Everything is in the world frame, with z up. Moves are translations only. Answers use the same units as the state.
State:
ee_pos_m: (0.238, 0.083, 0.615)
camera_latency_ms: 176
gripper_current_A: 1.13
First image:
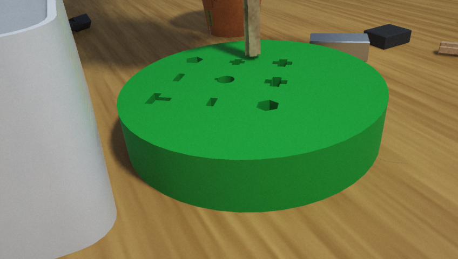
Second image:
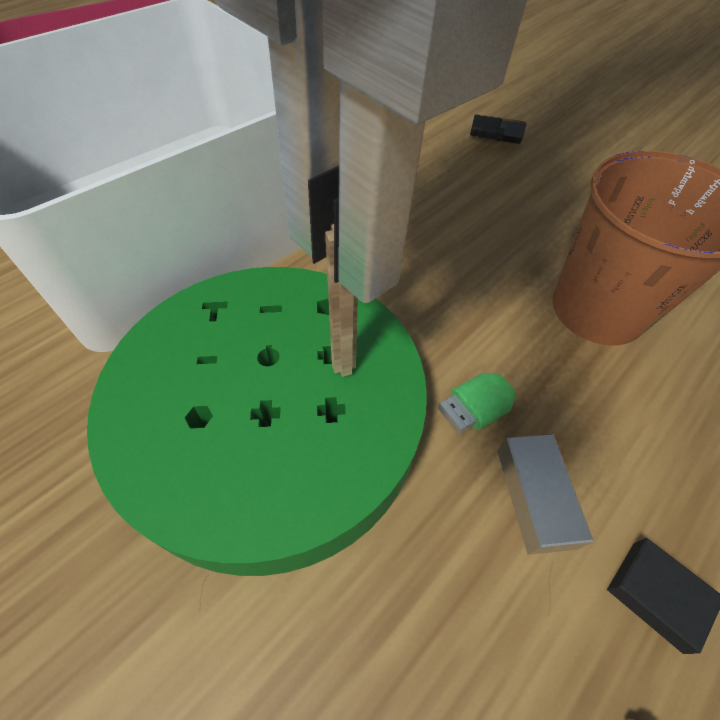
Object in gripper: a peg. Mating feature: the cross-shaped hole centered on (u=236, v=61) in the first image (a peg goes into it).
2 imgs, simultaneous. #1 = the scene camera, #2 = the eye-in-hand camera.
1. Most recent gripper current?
1.13 A
